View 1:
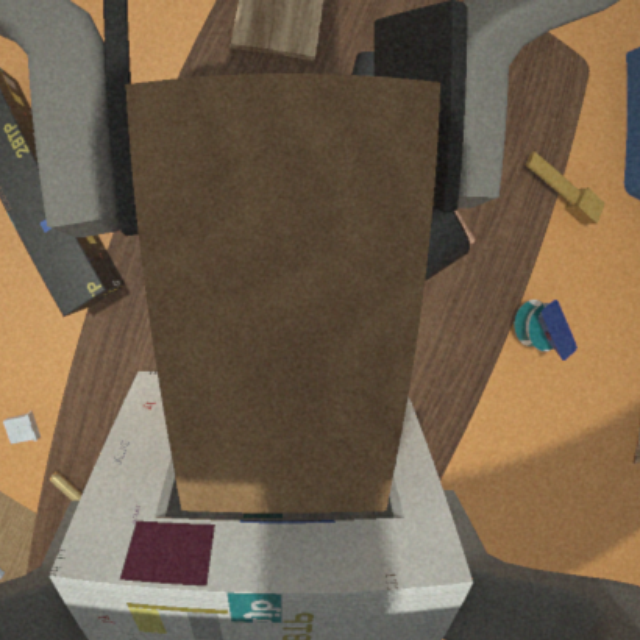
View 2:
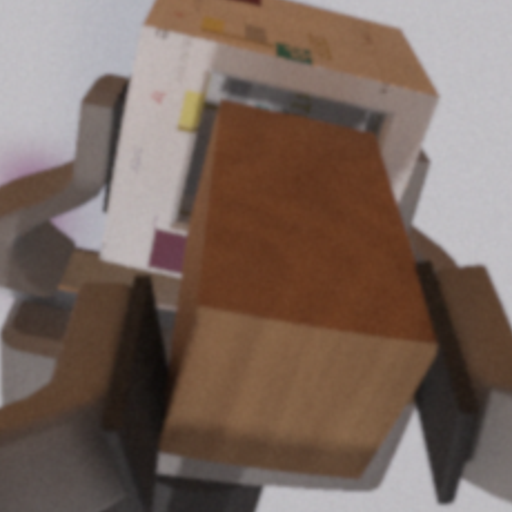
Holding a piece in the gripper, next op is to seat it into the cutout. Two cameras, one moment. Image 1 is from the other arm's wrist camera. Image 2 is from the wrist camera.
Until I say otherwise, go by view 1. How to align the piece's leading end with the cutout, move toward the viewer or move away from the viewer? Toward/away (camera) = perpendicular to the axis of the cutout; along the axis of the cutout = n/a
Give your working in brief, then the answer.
View 1: leading end at (283, 446), cutout at (279, 441)
View 2: leading end at (278, 182), cutout at (277, 174)
Let g be the gap along the axis, d the offset away from view 1's camera, and s the offset to the right in view 1
s ≈ 0.6 mm
In view 1 it looks -0.8 mm out along the axis: 0.77 g + 0.64 d = -0.8
In view 2 it looks 1.5 mm out along the axis: 0.51 g - 0.82 d + 0.25 s = 1.5
Solving: g = 0.2 mm, d = -1.5 mm
So: away

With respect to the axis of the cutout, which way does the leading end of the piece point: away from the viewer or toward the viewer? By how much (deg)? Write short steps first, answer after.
If it were straight, the piece would be seen about 50° from end-on
It's seen about 50° from end-on
Its tail end leans 50 - 50 = 0°
So: 0°

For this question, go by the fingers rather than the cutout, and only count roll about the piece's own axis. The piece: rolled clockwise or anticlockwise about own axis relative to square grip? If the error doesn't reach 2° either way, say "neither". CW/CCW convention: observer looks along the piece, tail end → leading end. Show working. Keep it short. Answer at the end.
Across its leading end, its midline runs from (196, 445) to (371, 445)
Square in the fingers, that would run from (196, 463) to (364, 429)
So it's rolled about 17° clockwise
So: clockwise

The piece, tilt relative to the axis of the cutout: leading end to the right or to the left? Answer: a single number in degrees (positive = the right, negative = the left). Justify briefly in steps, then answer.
Leading end at (283, 446)
30 mm back along its center line: (283, 246)
If it were straight, that would be at (283, 246)
The difference has a component of 0.7 px to the right
At about 8.57 px/mm, that's 0.7 / 8.57 = 0.1 mm
Its tail end leans asin(0.1 / 30) = 0° that way
So: 0
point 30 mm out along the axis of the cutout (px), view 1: (278, 244)
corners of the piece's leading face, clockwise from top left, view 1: (207, 396), (360, 396), (385, 510), (181, 510)
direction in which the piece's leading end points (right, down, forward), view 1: [0.02, 0.86, 0.52]
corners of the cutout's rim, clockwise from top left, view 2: (210, 75), (388, 116), (334, 257), (174, 224)
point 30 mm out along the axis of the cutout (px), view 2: (282, 288)
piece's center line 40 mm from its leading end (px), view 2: (286, 352)
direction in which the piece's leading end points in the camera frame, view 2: [-0.01, -0.40, 0.92]
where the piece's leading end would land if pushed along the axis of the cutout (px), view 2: (278, 182)
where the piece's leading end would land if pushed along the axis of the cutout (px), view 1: (283, 447)
